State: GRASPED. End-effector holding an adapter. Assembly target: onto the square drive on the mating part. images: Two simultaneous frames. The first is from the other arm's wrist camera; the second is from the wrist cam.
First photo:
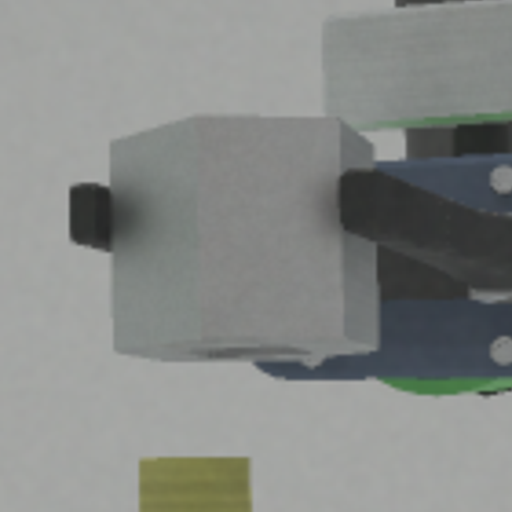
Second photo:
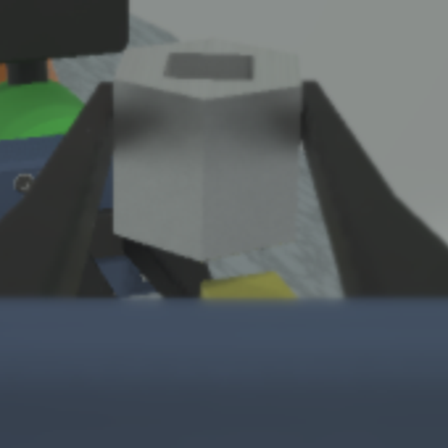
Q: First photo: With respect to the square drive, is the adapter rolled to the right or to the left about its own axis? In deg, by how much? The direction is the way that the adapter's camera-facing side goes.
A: left, 21 degrees

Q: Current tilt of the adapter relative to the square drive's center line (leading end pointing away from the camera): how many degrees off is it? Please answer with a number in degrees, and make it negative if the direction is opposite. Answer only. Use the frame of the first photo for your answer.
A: -1

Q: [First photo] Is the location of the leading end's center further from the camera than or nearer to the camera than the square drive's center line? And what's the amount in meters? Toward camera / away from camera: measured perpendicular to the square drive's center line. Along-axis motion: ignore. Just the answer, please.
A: nearer, 0.004 m

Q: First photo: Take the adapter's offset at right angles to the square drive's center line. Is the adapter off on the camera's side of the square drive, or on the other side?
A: the camera's side
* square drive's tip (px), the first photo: (194, 457)
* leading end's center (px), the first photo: (247, 352)
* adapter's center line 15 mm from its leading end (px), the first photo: (245, 220)
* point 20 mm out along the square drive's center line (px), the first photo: (192, 285)
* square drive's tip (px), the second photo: (251, 294)
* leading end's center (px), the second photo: (206, 216)
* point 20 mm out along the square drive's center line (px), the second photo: (253, 170)
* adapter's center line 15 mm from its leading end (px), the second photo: (208, 122)
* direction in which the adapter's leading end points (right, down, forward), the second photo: [-0.02, 0.98, 0.19]
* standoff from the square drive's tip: 0.012 m
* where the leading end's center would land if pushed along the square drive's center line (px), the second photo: (205, 288)
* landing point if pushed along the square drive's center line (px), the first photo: (249, 456)

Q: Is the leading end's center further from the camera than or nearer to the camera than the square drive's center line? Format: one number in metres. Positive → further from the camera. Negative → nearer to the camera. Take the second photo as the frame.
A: +0.001

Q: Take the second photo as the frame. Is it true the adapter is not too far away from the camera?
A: No
